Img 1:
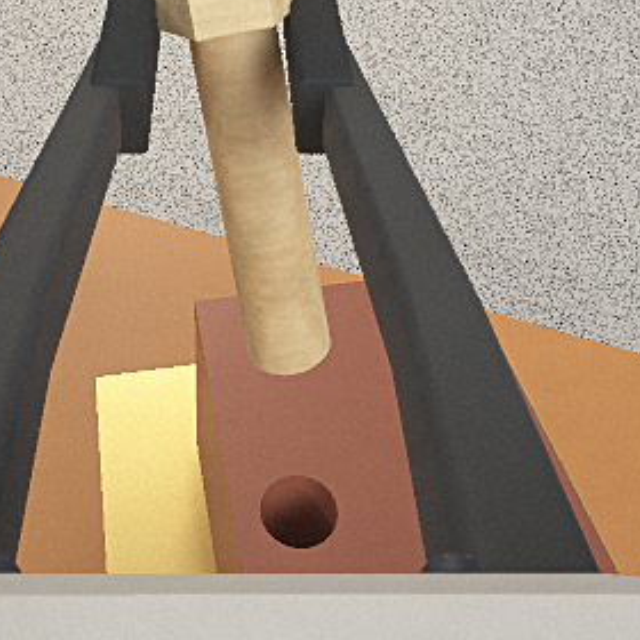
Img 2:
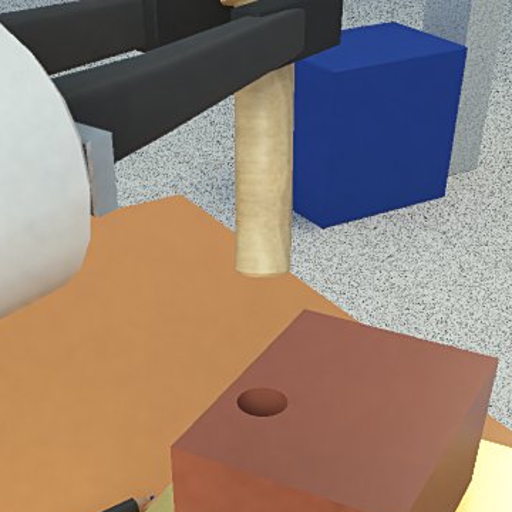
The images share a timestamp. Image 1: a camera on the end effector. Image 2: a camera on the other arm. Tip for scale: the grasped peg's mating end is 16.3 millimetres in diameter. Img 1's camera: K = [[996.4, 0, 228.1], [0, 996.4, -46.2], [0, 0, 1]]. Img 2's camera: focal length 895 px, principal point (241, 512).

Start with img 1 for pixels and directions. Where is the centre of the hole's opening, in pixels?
(298, 510)
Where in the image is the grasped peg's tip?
(290, 352)
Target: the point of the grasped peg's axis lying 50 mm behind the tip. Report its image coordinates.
(247, 116)
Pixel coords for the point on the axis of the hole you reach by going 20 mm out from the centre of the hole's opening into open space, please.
(302, 446)
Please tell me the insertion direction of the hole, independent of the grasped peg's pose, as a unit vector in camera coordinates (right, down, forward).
[0.00, 0.90, 0.44]
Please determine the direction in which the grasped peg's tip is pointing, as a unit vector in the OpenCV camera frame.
[0.17, 0.96, 0.22]
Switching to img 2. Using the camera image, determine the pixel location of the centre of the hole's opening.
(262, 401)
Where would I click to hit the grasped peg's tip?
(263, 272)
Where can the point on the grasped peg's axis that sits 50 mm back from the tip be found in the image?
(264, 85)
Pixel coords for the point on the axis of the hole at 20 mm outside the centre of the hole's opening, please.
(263, 347)
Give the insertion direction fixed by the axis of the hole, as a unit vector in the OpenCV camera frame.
[0.00, 0.75, 0.66]
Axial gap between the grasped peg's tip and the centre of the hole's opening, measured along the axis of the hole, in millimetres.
42.8 mm
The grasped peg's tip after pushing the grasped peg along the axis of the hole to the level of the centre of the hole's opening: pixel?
(260, 394)
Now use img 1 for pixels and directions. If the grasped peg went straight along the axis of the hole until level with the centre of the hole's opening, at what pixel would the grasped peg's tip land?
(284, 496)
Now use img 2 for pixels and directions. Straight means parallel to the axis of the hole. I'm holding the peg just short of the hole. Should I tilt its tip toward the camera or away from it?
Away from the camera.
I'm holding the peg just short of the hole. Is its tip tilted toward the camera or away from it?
Toward the camera.
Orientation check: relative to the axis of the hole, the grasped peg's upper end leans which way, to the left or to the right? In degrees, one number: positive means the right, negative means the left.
-1
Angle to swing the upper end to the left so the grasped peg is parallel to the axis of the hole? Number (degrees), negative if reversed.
-1
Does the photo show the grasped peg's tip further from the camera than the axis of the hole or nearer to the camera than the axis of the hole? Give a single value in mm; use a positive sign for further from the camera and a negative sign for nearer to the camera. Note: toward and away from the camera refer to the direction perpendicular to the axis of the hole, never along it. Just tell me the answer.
4.3
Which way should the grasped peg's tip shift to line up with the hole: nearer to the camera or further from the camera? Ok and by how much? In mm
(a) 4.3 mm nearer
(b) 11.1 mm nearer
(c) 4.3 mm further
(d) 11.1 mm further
a
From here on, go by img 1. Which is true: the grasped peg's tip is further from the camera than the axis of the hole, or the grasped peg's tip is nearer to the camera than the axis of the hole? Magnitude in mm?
Further, 2.8 mm
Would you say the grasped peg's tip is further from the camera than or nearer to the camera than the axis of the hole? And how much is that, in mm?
Further, 2.8 mm
